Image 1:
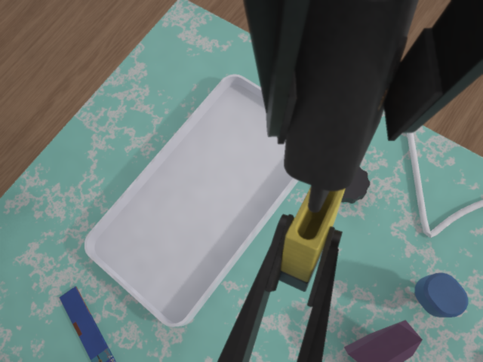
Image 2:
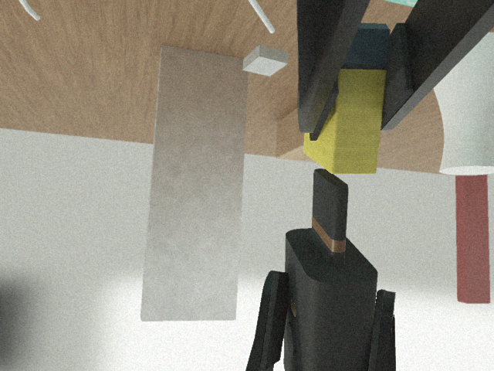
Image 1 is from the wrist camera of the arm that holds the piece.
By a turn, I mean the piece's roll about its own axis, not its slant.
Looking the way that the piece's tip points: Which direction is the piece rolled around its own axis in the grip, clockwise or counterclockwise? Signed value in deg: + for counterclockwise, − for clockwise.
-29.2
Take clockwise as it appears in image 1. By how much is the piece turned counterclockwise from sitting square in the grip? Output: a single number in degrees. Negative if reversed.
-29.2
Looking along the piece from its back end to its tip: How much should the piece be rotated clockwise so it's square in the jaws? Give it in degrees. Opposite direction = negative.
-29.2
